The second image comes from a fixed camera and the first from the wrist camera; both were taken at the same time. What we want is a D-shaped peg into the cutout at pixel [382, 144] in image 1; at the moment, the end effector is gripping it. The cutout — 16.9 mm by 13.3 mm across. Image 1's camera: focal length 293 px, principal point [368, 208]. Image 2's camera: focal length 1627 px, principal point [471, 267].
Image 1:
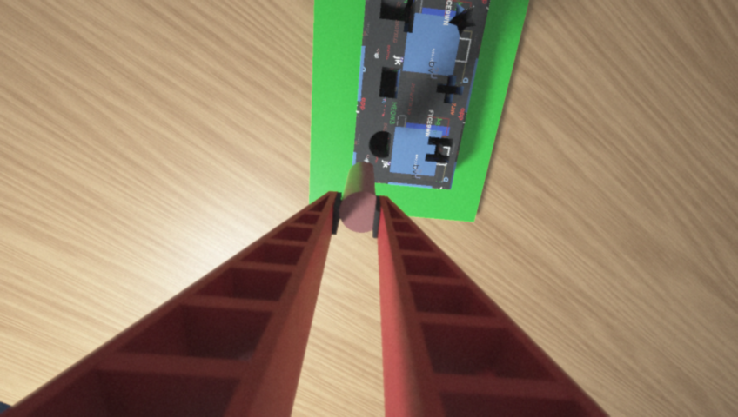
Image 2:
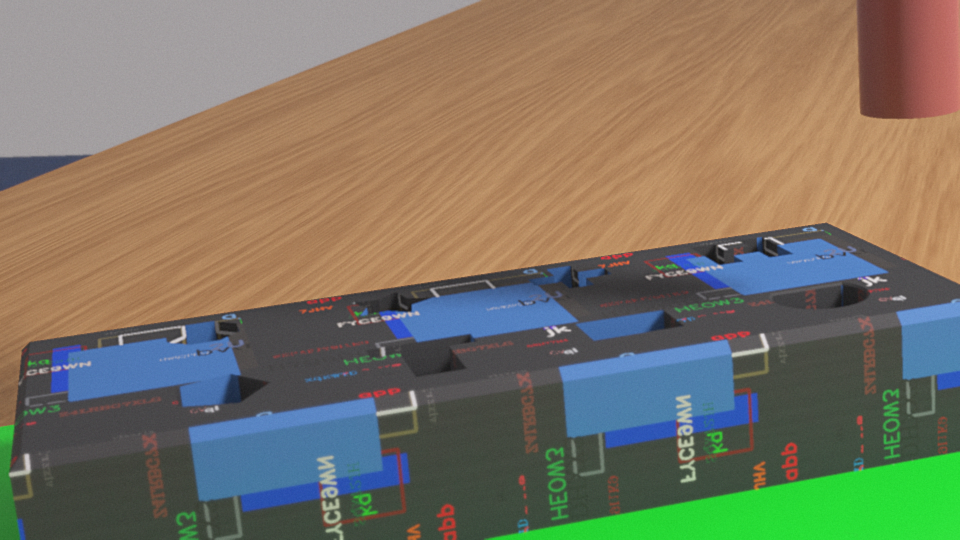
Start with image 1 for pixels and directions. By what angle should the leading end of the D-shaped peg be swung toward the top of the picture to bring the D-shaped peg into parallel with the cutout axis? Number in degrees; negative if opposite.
0
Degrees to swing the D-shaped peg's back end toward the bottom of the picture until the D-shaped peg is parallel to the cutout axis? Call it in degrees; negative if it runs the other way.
0
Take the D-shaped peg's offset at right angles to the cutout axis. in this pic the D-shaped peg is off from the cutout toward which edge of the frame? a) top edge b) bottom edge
b
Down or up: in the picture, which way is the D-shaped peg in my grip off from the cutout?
down
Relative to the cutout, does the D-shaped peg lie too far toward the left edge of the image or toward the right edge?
It lies too far toward the left edge.
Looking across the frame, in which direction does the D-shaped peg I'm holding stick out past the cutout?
To the left.
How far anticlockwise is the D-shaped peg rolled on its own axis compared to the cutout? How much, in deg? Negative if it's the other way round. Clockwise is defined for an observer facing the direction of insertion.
0
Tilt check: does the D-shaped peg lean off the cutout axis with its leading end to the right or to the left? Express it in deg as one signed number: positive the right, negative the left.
0
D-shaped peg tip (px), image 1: [363, 176]
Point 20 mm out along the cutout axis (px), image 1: [384, 150]
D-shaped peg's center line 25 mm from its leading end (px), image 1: [362, 190]
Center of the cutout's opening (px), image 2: [819, 294]
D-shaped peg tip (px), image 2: [909, 109]
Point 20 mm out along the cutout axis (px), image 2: [815, 186]
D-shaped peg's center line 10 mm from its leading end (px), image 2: [908, 51]
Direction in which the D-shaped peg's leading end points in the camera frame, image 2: [0.09, 0.96, 0.26]
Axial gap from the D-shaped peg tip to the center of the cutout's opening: 33.5 mm
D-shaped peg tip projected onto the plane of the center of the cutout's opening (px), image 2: [913, 298]
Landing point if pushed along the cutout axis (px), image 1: [363, 163]
